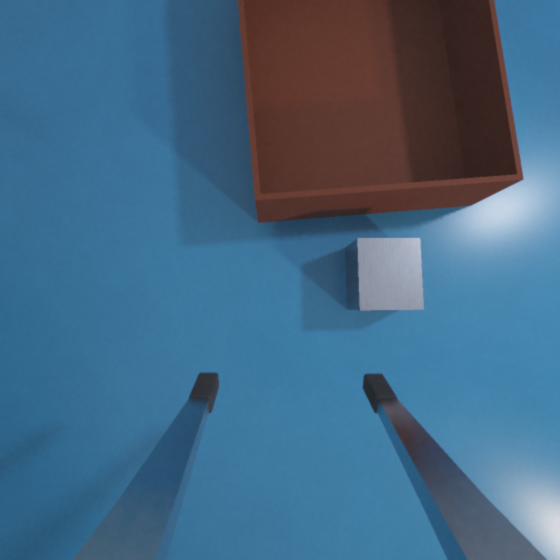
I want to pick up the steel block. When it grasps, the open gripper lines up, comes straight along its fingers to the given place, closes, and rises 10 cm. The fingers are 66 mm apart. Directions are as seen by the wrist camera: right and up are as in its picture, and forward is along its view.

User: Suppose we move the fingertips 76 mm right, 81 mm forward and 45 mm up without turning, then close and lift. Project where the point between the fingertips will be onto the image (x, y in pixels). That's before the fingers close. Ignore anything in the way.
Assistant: (391, 281)

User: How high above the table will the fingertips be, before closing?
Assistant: 31 mm

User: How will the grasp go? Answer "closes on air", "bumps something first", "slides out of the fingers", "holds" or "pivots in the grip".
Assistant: holds
